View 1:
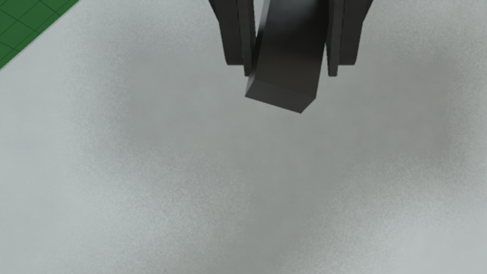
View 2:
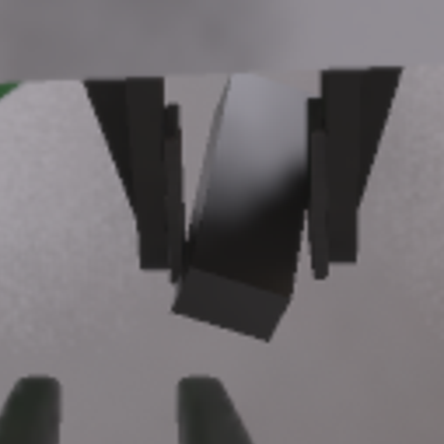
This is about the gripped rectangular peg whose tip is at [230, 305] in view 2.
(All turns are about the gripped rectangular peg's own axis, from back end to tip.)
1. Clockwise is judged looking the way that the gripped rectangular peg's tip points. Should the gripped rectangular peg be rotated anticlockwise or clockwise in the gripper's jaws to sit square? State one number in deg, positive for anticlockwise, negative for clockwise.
-18
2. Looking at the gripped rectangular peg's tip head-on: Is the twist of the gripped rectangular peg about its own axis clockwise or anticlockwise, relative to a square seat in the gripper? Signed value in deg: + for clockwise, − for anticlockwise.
18
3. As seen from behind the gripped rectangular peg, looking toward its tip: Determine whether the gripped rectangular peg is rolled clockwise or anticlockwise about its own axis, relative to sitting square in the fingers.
anticlockwise
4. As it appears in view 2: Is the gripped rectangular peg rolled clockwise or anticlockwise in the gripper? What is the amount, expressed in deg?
clockwise, 18°
